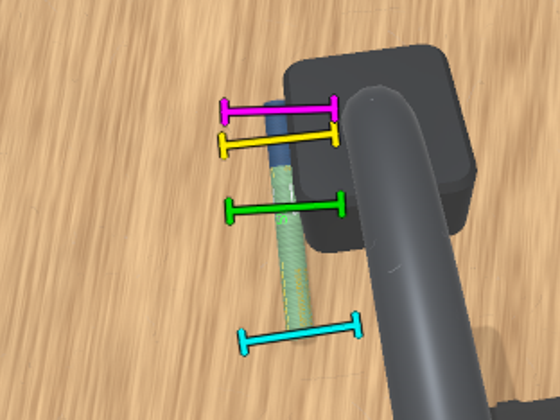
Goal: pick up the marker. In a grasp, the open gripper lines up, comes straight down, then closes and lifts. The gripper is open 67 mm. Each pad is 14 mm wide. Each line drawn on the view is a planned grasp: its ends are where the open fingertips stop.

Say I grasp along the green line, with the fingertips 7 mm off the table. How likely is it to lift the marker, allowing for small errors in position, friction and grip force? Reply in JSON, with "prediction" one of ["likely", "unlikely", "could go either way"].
{"prediction": "likely"}
